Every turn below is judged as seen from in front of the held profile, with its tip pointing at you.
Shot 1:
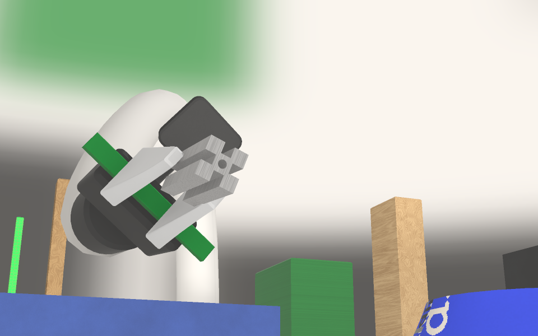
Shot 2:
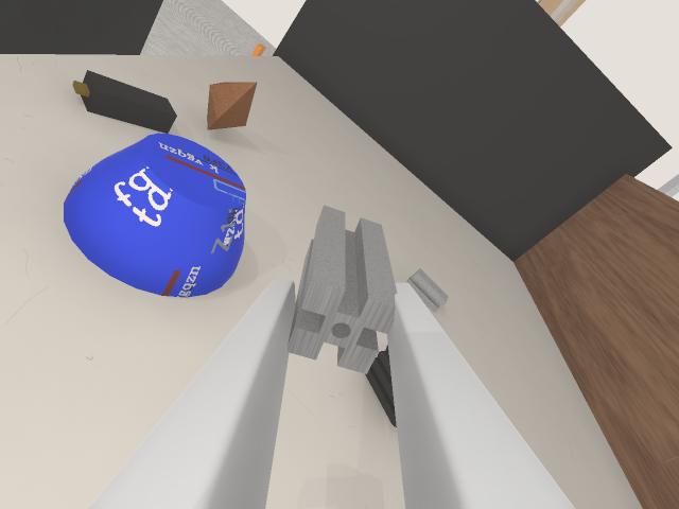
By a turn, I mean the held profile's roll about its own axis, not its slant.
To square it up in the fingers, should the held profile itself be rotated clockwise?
yes

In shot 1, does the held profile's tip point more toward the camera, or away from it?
toward
